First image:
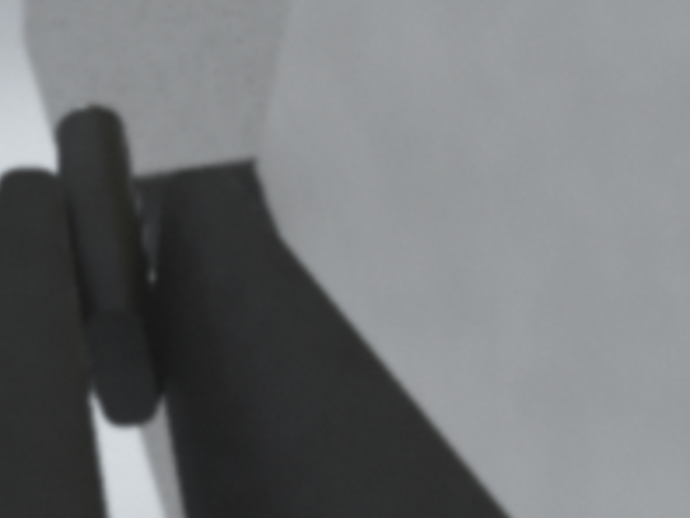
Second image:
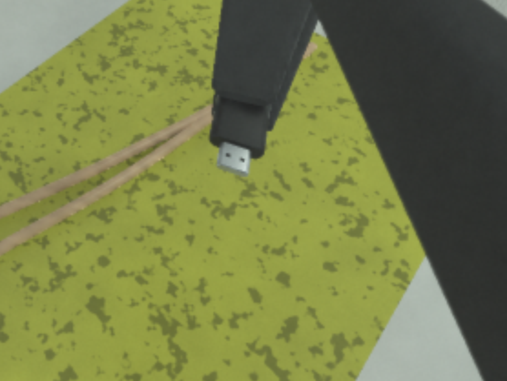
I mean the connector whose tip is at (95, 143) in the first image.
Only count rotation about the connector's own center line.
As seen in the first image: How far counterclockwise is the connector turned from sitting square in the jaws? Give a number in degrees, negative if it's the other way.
13.5

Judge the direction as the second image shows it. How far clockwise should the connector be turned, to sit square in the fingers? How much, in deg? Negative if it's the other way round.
-13.5

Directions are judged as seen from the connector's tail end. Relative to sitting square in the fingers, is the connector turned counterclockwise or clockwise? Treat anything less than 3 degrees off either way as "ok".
counterclockwise

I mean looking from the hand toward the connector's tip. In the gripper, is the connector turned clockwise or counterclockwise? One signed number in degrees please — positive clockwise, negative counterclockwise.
-13.5
